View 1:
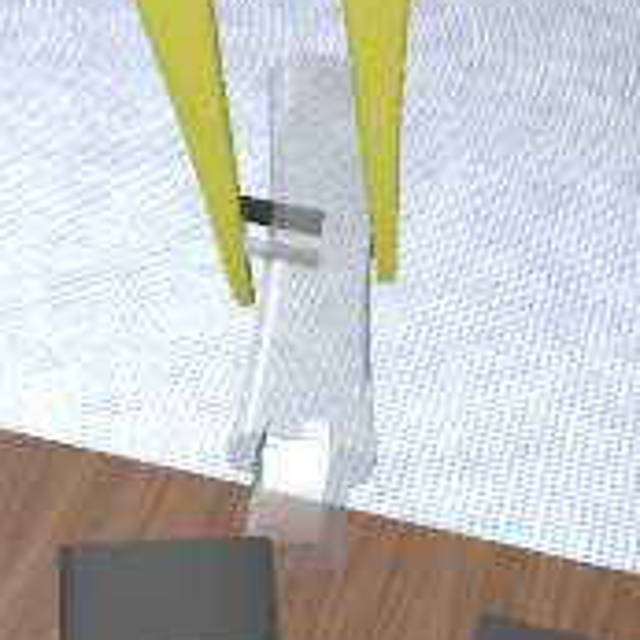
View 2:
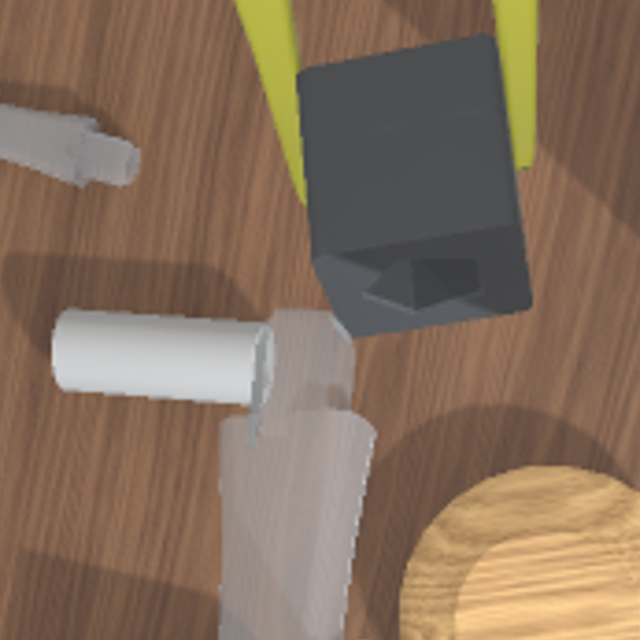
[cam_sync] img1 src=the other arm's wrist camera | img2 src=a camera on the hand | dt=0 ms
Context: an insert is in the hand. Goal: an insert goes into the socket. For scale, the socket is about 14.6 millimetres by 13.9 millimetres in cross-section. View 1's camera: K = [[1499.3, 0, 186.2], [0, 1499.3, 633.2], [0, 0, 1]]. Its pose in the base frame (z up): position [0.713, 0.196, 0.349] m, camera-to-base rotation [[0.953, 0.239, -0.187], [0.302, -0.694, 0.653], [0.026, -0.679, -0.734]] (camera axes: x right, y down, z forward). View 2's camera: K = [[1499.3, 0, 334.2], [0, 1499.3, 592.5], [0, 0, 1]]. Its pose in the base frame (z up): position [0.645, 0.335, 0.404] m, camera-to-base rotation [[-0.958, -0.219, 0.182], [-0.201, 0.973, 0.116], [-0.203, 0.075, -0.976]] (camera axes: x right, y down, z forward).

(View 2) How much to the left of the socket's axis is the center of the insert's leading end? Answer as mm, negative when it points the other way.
15
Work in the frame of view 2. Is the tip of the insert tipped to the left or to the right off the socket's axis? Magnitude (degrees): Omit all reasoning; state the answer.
9° right
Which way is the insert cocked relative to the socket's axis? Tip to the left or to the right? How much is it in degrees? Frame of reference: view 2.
9° right
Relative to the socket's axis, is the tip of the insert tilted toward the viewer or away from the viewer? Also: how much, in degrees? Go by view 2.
0°
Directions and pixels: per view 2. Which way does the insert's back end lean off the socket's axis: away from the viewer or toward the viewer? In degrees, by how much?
0°
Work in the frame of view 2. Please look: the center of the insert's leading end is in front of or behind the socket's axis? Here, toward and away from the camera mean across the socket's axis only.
behind
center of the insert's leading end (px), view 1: (292, 558)
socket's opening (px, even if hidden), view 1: (167, 586)
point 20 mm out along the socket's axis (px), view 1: (161, 445)
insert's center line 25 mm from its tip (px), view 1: (307, 385)
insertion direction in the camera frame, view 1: [0.04, 0.91, -0.42]
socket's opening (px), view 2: (427, 285)
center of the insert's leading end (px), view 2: (305, 324)
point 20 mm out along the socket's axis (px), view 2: (443, 438)
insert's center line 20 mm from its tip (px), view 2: (292, 478)
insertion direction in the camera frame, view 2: [-0.08, -0.96, 0.26]
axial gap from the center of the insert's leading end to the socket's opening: 3 mm
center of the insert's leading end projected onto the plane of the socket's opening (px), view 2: (303, 304)
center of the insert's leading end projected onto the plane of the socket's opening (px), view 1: (294, 579)
